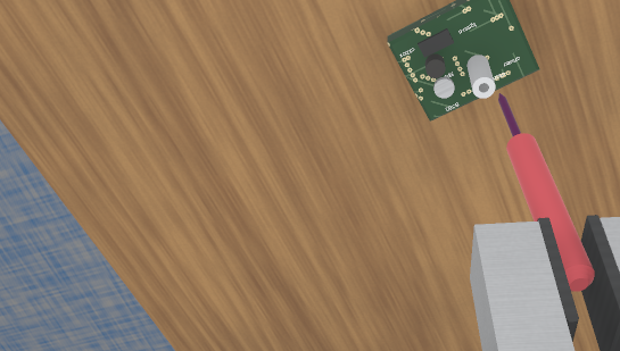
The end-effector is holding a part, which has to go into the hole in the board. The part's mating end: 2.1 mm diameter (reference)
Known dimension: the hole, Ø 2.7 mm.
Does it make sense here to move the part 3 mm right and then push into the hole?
No. That move goes the wrong way. Swing the part's back end 3° left and 8° toward the camera, pivoting on its tip. Move the part 3 mm left. Then guide it straight in.
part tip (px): [499, 93]
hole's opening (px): [483, 87]
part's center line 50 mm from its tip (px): [551, 218]
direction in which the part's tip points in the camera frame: [-0.07, -0.65, 0.76]
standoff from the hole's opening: 7 mm
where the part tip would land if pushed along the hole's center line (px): [496, 82]
